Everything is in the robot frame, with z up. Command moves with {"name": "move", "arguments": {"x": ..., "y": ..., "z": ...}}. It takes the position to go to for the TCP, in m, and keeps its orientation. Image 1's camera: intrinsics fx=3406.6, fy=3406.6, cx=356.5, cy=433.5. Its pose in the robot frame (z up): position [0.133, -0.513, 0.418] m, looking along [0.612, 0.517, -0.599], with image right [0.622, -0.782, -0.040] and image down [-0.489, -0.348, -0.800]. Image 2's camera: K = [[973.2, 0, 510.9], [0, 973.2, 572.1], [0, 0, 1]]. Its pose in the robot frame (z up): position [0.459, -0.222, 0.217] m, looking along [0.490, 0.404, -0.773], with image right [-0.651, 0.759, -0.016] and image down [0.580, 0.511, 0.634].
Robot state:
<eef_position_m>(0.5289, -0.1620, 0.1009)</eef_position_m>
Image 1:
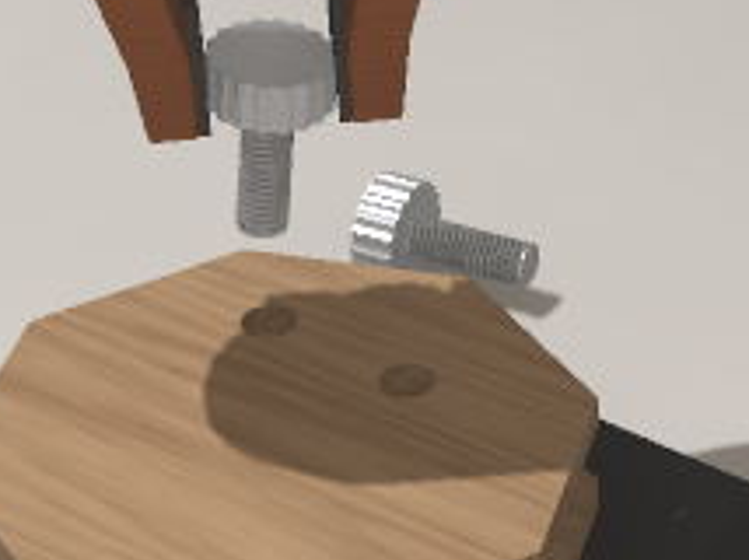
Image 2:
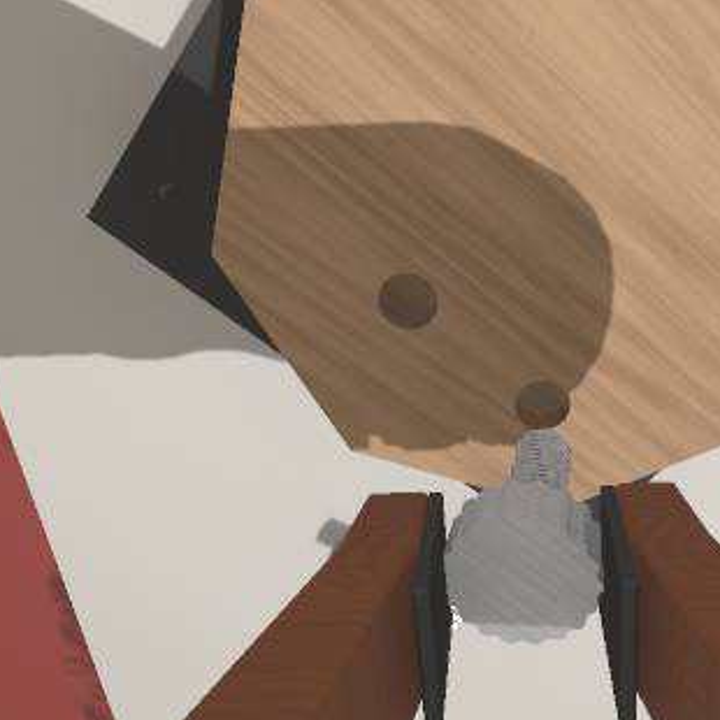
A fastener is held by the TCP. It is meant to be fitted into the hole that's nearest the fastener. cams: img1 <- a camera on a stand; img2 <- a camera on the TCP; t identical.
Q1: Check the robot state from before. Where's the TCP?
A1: (0.5289, -0.1620, 0.1009)

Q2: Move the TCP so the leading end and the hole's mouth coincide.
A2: {"name": "move", "arguments": {"x": 0.5329, "y": -0.1585, "z": 0.0754}}
